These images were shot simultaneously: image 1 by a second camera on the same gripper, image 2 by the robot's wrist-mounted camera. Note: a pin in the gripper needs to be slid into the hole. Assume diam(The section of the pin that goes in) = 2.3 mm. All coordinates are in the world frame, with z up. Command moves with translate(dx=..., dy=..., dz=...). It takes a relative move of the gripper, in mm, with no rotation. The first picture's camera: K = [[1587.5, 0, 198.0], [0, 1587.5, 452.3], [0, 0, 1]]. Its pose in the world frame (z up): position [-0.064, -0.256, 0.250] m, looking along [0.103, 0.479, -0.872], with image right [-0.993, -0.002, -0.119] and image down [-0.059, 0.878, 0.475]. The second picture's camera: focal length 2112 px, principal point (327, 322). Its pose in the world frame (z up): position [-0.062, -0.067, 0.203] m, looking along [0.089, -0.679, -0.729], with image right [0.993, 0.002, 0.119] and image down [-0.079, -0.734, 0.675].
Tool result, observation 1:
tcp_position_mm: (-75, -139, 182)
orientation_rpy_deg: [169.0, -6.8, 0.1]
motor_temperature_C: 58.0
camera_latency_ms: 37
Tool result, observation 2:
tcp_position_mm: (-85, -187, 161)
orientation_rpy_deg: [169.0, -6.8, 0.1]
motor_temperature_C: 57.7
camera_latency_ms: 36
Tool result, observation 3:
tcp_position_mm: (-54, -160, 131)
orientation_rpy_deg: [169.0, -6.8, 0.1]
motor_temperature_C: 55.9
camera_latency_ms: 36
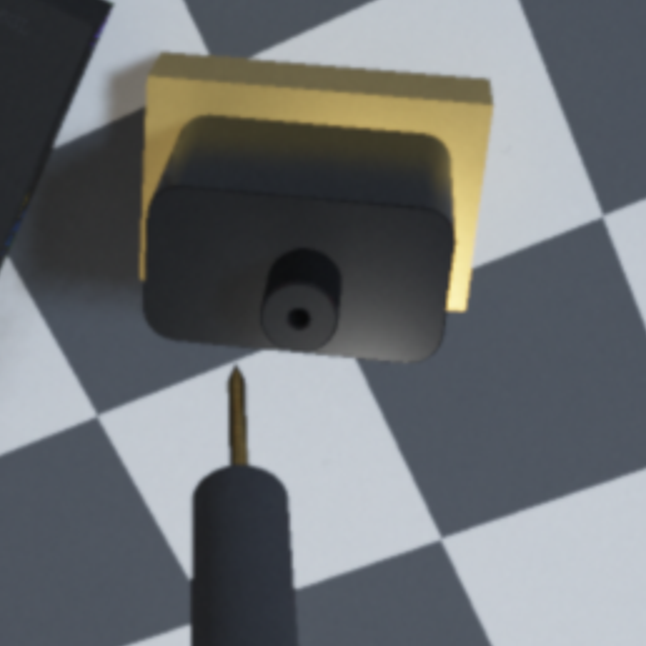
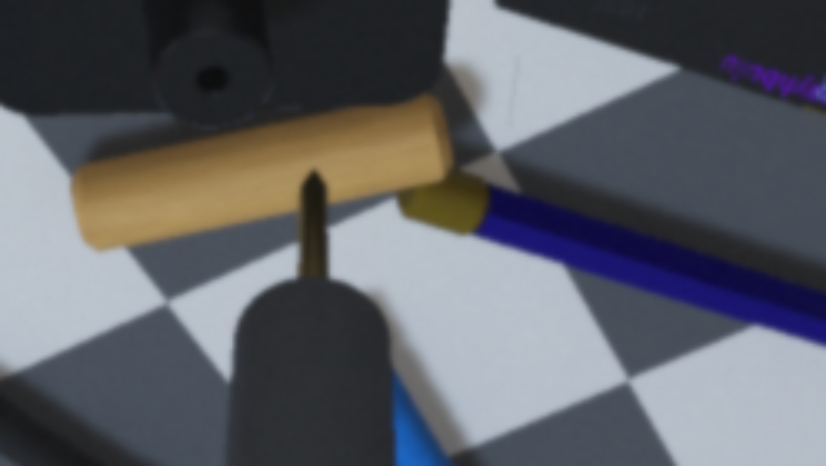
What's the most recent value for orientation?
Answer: [169.0, -6.8, 0.1]
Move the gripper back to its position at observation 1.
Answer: translate(dx=-21, dy=21, dz=51)
